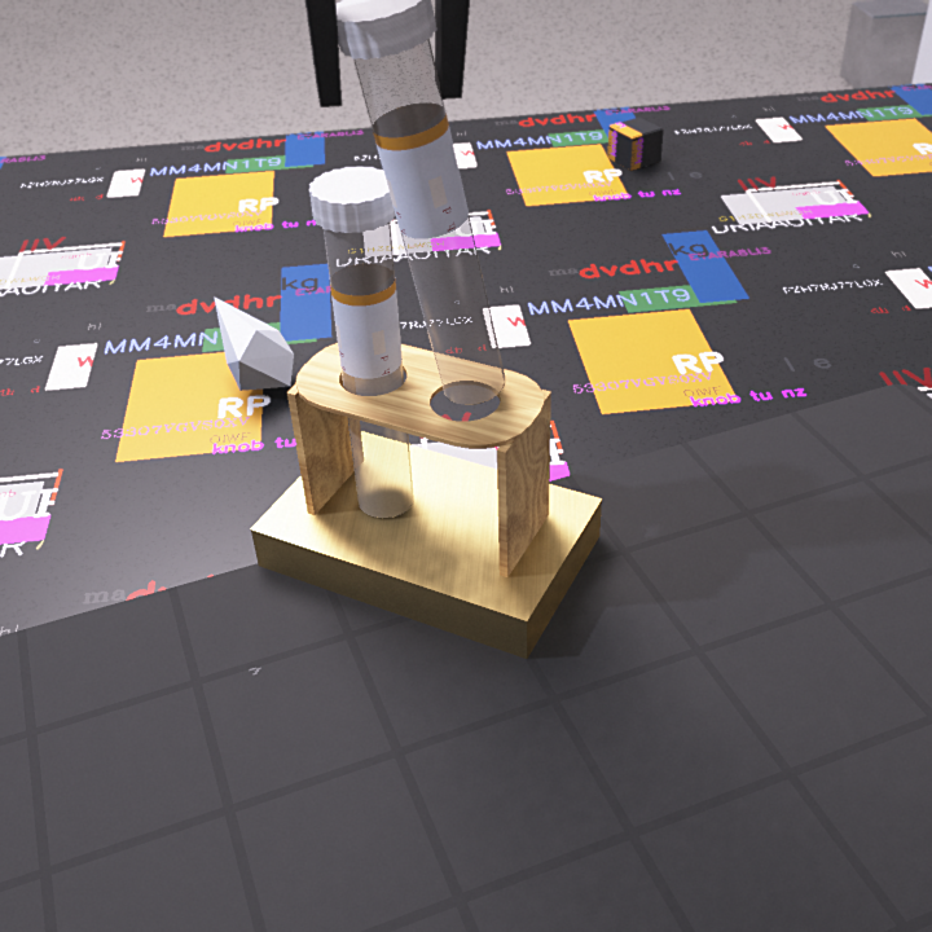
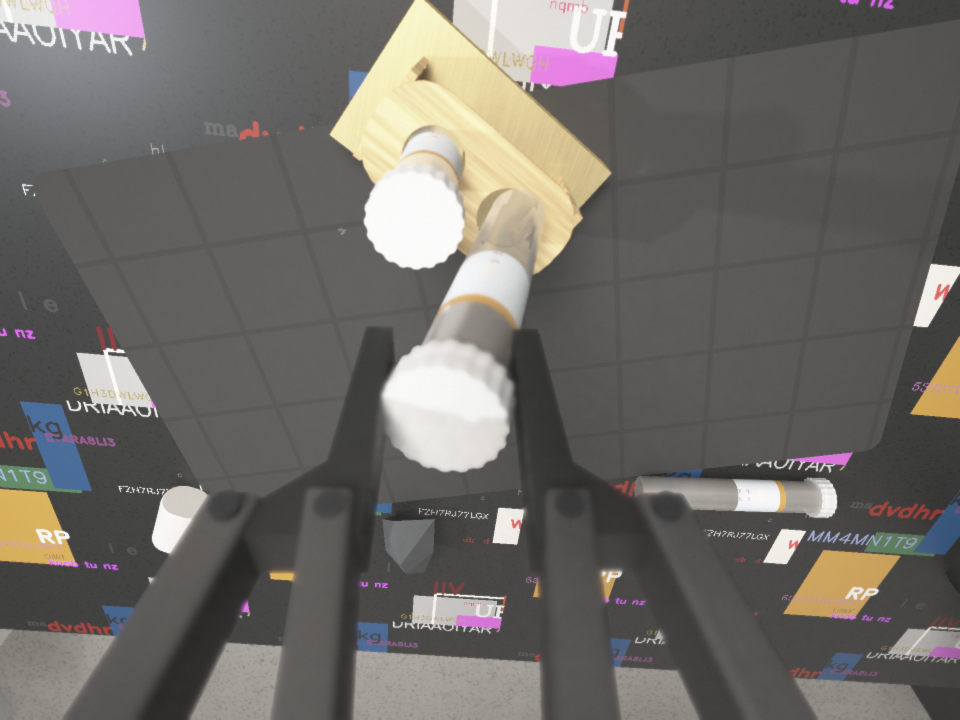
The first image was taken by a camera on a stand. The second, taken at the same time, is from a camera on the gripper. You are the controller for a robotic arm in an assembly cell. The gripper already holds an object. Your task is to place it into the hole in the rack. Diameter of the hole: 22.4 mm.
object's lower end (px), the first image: (475, 387)
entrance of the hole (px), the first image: (464, 400)
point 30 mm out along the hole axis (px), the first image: (461, 318)
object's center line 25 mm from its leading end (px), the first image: (459, 321)
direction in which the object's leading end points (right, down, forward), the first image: [0.20, 0.74, 0.64]
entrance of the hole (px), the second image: (506, 218)
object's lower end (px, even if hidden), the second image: (518, 215)
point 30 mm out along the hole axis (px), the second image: (510, 248)
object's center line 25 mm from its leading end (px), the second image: (509, 240)
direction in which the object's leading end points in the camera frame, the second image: [0.17, -0.53, 0.83]
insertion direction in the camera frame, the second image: [0.00, -0.53, 0.85]
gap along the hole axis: 3.1 mm
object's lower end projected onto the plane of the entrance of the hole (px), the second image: (517, 213)
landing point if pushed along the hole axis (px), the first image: (475, 395)

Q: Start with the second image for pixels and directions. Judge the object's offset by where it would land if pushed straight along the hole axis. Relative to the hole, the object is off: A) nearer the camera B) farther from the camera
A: A

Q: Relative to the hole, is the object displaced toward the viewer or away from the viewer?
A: Toward the viewer

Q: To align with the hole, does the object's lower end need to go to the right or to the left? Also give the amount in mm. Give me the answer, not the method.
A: 4.2 mm left

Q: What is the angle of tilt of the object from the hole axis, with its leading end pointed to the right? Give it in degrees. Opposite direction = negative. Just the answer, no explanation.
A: 10

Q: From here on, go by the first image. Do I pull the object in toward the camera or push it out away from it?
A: Pull it in toward the camera, 2.7 mm.

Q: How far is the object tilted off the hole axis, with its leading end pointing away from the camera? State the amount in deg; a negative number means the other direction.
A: 2
